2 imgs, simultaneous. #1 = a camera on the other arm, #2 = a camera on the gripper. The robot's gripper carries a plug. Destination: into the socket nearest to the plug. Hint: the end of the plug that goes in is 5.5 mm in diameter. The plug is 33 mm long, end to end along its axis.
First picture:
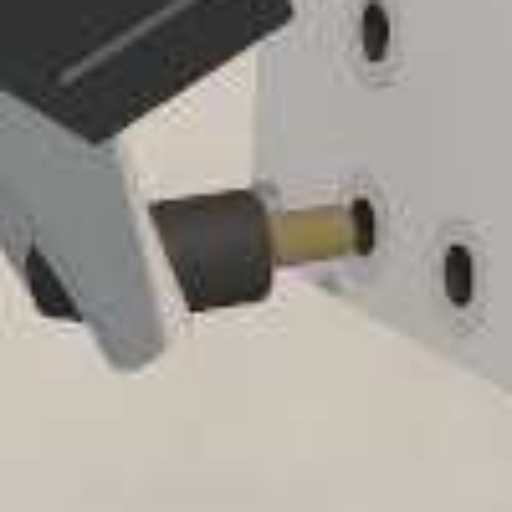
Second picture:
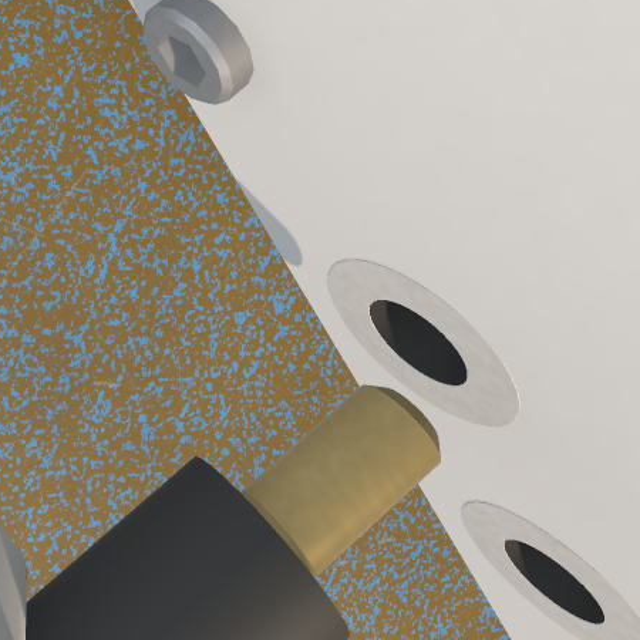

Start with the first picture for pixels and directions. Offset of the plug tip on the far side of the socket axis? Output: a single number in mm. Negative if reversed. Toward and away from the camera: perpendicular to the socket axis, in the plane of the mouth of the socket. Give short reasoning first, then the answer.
The first picture: tip at (347, 229), socket at (362, 227)
The second picture: tip at (409, 414), socket at (416, 342)
Let g be the gap along the axis, d the offset away from the first picture's camera, and s the offset downward in the first picture
s ≈ 0.1 mm
In the first picture it looks 1.5 mm out along the axis: 0.89 g + 0.46 d = 1.5
In the second picture it looks 2.3 mm across the axis (right is positive): -0.88 d - 0.47 s = 2.3
Solving: g = 3.1 mm, d = -2.7 mm
=> -2.7
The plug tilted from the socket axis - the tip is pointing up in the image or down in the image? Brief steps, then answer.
Tip at (347, 229)
30 mm back along its center line: (71, 274)
If it were straight, that would be at (69, 245)
The difference has a component of 28.7 px down in the image
At about 10.43 px/mm, that's 28.7 / 10.43 = 2.8 mm
Its tail end leans asin(2.8 / 30) = 5° that way, so its tip points up in the image
=> up
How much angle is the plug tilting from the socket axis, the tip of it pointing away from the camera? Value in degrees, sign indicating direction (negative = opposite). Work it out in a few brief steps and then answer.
If it were straight, the plug would be seen about 63° from end-on
It's seen about 64° from end-on
Its tail end leans 64 - 63 = 1° away from the camera, so its tip points towards the camera
=> -1
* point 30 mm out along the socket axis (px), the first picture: (88, 243)
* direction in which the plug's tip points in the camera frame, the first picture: [0.88, -0.16, 0.45]
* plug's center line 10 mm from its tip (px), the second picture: (280, 530)
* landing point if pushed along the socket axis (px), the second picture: (444, 378)
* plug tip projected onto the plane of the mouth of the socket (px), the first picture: (374, 227)
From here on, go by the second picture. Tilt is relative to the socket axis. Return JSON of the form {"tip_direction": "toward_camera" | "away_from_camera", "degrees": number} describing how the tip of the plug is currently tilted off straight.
{"tip_direction": "toward_camera", "degrees": 4}
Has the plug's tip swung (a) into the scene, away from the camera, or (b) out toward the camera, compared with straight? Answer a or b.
b
